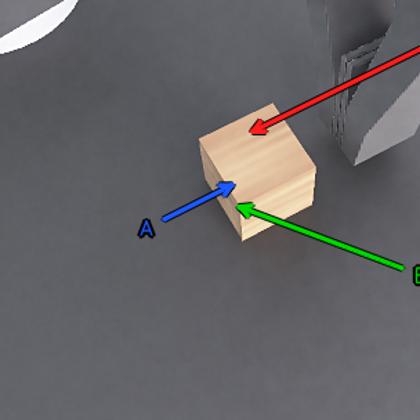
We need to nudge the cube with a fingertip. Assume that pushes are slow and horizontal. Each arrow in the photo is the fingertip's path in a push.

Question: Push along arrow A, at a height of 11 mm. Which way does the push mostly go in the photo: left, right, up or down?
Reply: right

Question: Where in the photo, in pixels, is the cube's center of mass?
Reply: (257, 172)

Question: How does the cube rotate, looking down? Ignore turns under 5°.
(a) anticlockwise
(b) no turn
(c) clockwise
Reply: b
